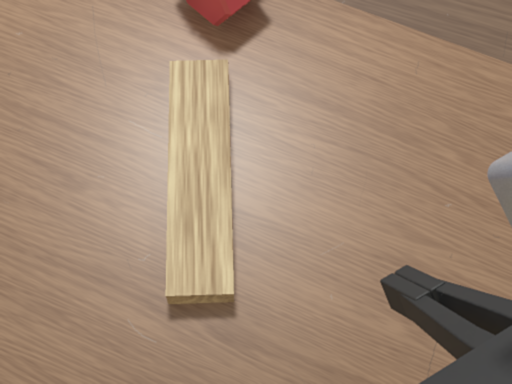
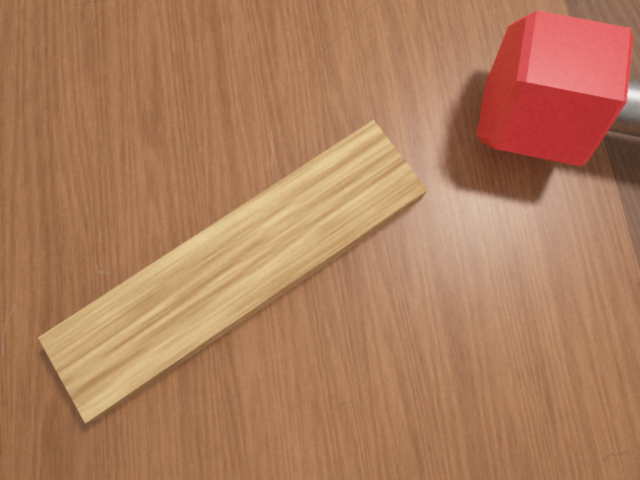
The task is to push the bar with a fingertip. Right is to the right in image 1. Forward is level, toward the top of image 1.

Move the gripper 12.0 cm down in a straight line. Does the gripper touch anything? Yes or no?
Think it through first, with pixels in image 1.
Path of the gripper's tip: (399, 286) to (368, 346)
Height above the table: 10.9 cm to -1.1 cm
After 10.4 cm, a finger hits the table at (378, 350).
Answer: Yes
